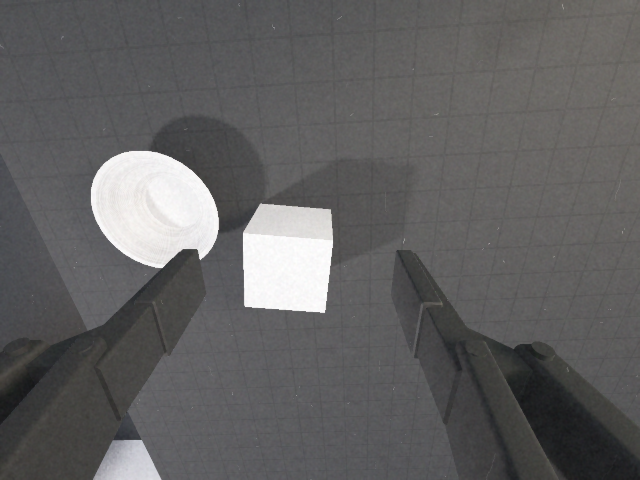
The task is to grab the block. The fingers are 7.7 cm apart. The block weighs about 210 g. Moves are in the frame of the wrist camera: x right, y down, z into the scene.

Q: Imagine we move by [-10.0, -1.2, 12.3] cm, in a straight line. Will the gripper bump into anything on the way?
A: Yes.

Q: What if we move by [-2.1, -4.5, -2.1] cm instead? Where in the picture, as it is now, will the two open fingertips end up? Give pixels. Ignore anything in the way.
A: [117, 144] and [346, 144]

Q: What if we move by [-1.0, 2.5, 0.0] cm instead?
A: [177, 334] and [367, 336]

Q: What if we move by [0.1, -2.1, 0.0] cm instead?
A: [204, 219] and [394, 220]

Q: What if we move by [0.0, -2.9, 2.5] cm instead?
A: [222, 206] and [380, 207]
